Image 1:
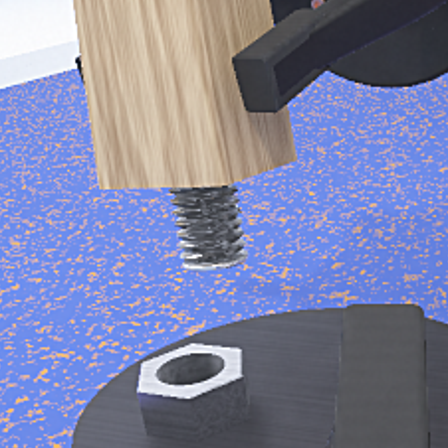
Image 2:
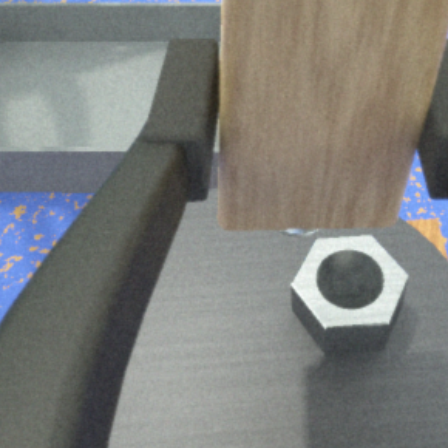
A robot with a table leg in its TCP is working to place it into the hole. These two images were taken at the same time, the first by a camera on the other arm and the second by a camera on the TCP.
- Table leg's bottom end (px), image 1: (215, 263)
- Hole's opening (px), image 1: (190, 368)
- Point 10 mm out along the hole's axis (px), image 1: (183, 333)
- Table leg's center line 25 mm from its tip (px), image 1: (198, 157)
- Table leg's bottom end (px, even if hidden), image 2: (296, 206)
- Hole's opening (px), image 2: (350, 278)
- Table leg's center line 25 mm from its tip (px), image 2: (305, 141)
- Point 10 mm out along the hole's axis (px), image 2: (351, 255)
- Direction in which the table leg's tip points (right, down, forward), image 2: [-0.08, 0.65, 0.76]
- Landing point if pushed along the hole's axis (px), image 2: (298, 281)
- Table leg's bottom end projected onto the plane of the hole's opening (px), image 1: (235, 374)
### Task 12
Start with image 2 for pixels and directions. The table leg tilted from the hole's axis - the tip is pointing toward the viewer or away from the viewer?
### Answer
Away
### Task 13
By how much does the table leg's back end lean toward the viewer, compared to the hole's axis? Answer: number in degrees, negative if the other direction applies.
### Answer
7.9
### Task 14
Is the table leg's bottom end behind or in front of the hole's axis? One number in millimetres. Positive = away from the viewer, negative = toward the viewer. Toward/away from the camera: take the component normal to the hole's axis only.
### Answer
-1
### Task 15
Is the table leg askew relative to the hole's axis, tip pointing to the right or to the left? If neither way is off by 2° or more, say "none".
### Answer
Left
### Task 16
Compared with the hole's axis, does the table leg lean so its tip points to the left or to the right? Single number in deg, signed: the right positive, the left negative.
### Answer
-5.1
